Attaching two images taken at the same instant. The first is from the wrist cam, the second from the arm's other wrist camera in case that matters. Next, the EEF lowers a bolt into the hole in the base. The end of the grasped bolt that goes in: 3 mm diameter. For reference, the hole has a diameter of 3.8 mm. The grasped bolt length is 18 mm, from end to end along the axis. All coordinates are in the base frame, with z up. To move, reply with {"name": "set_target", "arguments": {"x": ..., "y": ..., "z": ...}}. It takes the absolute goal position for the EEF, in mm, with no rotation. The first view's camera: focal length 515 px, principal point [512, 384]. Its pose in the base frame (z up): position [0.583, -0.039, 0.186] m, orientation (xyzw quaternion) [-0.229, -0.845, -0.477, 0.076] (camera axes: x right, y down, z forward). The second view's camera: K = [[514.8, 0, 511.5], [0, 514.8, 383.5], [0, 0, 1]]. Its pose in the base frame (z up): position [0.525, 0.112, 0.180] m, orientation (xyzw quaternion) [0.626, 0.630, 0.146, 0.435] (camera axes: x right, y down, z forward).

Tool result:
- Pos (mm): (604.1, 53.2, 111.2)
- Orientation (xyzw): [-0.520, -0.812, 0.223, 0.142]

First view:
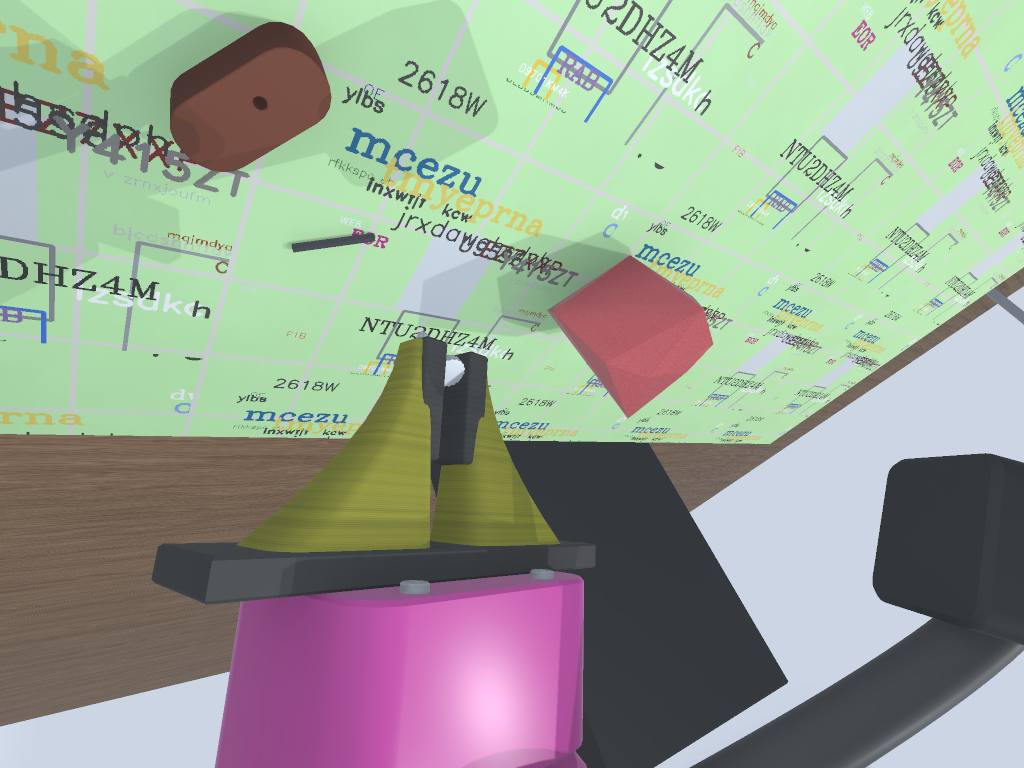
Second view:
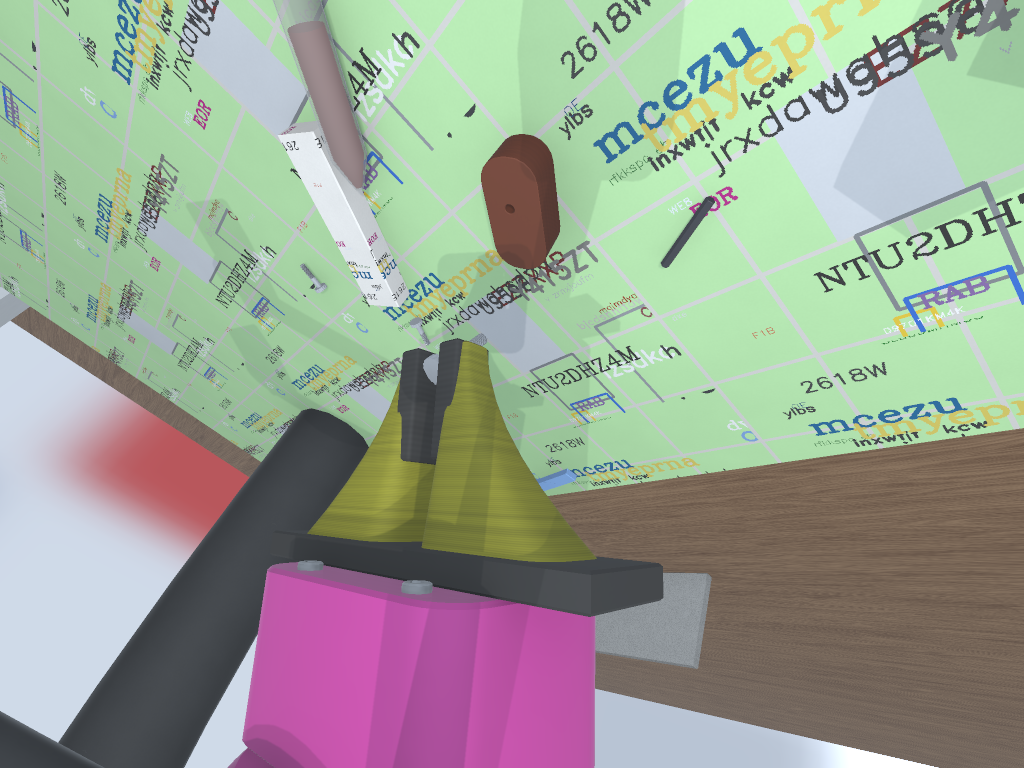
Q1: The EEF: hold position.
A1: {"name": "set_target", "arguments": {"x": 604.1, "y": 53.2, "z": 111.2}}
